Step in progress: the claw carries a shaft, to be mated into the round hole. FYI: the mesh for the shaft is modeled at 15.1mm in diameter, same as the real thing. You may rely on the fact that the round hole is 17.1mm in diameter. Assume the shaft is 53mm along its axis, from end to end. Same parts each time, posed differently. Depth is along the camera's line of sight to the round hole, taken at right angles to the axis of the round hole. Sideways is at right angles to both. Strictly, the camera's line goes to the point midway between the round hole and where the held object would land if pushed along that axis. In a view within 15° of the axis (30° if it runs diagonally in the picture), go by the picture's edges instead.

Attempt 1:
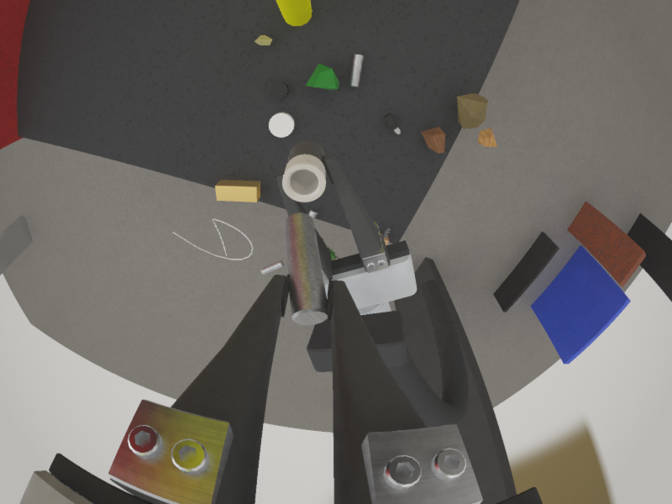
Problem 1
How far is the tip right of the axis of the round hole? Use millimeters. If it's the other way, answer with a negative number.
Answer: -0.2
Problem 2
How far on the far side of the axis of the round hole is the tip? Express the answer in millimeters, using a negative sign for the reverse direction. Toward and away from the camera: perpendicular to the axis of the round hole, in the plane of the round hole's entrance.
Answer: 6.3

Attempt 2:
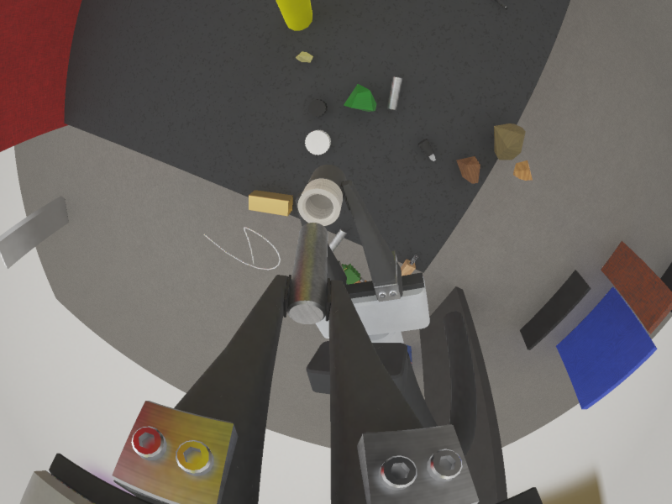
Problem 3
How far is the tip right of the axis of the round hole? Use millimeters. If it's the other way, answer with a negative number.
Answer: 2.0
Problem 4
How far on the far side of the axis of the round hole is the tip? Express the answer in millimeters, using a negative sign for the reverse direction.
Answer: 1.7

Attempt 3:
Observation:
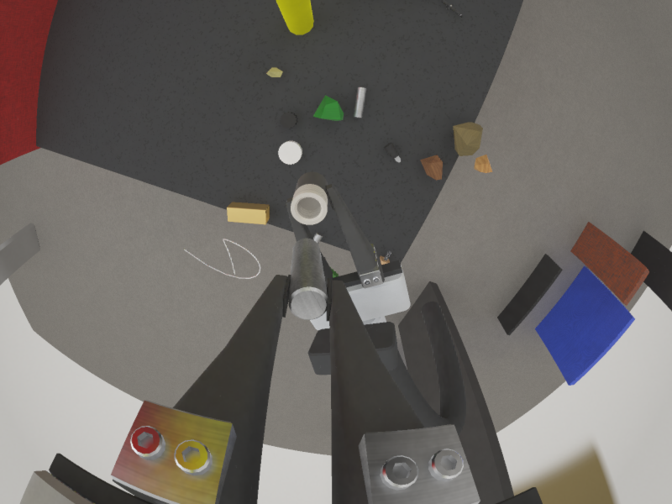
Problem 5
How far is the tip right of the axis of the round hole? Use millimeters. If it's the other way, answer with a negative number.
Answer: 1.9
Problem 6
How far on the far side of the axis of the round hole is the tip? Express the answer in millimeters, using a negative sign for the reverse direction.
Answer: -0.4

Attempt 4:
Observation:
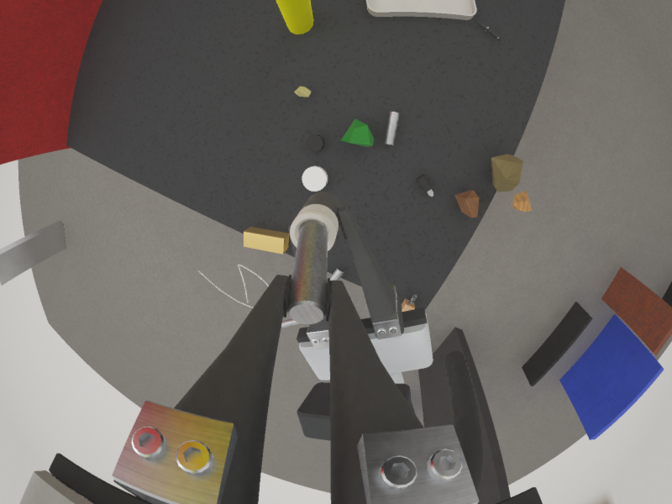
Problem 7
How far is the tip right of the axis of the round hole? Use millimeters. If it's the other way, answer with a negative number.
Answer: 0.3
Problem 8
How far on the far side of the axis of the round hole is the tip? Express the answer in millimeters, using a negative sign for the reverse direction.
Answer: -3.6

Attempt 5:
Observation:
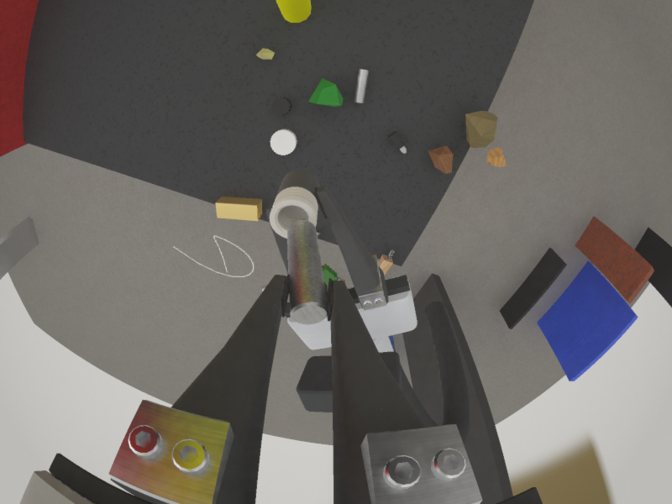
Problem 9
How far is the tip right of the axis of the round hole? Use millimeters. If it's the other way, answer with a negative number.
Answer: 5.6
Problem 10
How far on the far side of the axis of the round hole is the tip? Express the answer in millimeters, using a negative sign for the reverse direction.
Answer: 1.6

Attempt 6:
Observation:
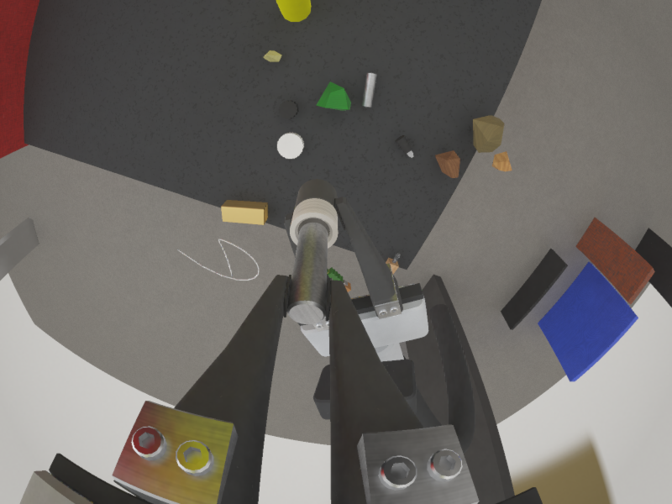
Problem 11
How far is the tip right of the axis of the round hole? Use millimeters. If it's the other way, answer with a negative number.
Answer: 0.0
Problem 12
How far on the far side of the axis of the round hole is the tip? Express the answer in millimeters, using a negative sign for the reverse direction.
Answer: 0.0

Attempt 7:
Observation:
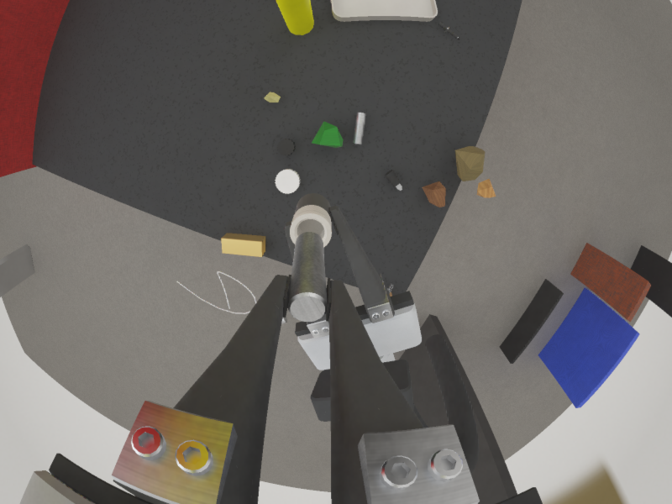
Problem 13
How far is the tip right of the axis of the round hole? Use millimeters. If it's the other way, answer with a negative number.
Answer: 0.0
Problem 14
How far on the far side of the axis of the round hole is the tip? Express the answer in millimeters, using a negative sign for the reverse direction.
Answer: -2.7

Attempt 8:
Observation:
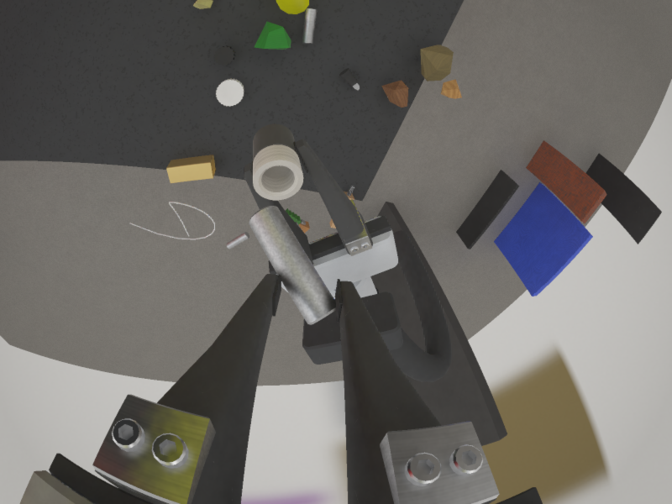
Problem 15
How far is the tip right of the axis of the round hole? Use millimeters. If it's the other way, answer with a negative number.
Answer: -9.0
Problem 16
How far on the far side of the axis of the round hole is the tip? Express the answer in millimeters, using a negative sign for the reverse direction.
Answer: 2.4
